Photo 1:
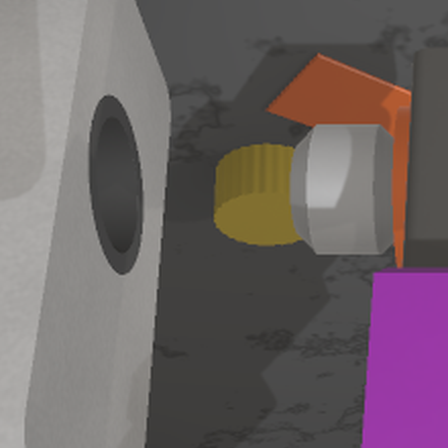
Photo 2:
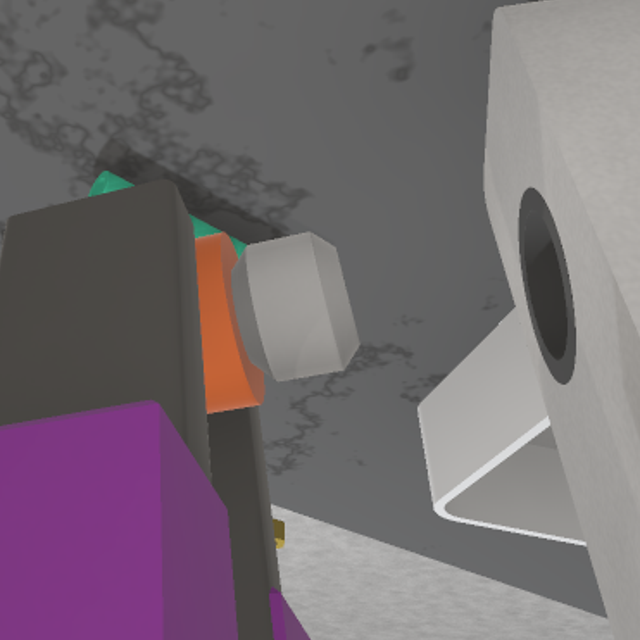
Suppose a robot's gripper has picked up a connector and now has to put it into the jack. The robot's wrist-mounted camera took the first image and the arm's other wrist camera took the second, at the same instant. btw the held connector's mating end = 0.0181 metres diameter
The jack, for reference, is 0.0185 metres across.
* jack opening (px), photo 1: (118, 185)
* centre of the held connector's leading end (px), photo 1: (299, 189)
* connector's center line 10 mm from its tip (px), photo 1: (371, 189)
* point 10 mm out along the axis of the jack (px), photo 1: (195, 180)
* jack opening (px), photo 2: (544, 283)
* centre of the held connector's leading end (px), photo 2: (347, 295)
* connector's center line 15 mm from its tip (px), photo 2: (235, 317)
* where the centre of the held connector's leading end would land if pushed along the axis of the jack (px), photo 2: (548, 282)
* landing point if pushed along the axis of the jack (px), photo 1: (121, 200)
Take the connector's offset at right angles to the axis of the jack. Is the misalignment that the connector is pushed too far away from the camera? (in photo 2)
No
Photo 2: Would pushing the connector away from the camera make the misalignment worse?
No
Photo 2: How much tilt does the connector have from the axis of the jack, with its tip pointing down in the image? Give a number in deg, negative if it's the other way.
-8
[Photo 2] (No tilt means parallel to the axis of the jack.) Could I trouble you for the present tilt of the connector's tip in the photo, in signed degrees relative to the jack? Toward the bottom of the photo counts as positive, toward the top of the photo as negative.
-8°
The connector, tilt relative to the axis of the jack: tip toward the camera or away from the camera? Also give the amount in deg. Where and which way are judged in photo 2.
away, 1°
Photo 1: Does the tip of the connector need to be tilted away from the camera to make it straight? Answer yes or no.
no
